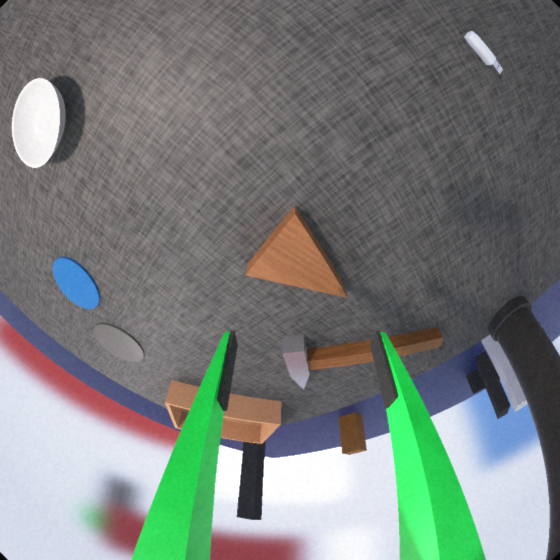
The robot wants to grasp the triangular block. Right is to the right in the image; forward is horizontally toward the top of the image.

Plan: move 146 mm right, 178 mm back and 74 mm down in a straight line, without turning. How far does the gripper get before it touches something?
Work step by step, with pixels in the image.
Path of the gripper's tip: (306, 339) to (401, 374)
Height above the table: 120 mm to 46 mm
Nothing is in the way.
Answer: All the way
